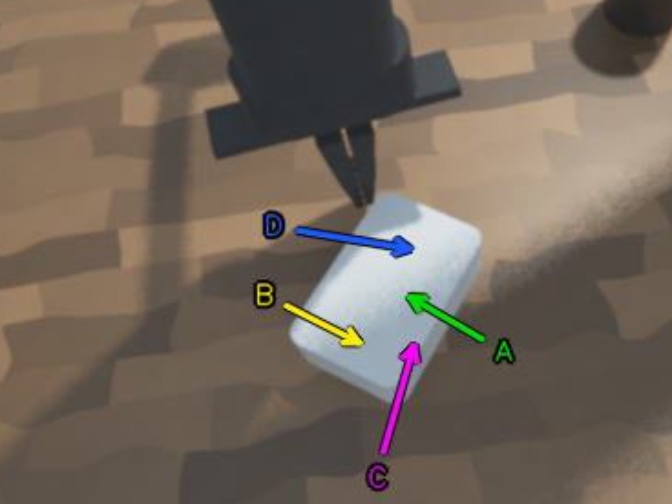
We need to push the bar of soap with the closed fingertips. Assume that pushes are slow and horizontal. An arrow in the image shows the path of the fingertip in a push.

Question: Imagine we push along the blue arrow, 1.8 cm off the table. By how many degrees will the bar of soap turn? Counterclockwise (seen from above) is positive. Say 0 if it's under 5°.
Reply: -33
